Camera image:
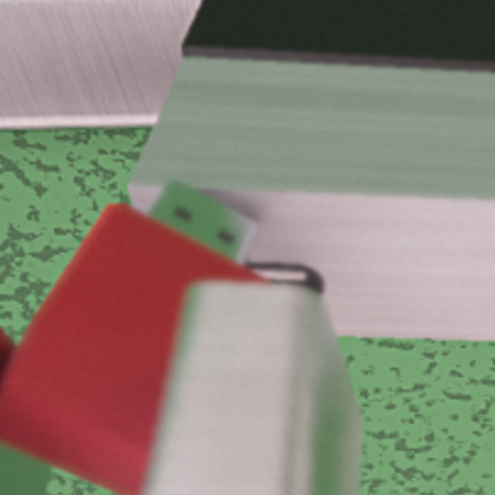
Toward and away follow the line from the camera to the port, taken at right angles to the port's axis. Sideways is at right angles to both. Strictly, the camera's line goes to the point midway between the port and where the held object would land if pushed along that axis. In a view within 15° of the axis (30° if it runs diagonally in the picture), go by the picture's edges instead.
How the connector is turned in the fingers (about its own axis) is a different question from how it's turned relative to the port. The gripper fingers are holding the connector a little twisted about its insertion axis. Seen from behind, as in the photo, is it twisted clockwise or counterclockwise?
Clockwise

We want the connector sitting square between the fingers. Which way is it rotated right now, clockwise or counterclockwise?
Right now it's rotated clockwise, by 32°.

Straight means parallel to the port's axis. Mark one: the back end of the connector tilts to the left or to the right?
left

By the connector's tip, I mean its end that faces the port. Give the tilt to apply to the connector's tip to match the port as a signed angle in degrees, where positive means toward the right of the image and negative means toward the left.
-6°

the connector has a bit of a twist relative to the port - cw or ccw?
cw

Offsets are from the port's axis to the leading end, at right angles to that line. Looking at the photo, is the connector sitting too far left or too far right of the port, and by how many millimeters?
Too far left, 6 mm

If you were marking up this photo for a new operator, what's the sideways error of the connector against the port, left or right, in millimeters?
Left, 6 mm

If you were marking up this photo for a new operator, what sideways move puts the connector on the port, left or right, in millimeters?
Right, 6 mm

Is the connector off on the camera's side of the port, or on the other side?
the camera's side

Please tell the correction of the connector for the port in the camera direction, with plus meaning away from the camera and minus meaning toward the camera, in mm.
+7 mm

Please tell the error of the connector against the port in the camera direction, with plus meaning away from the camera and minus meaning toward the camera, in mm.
-7 mm
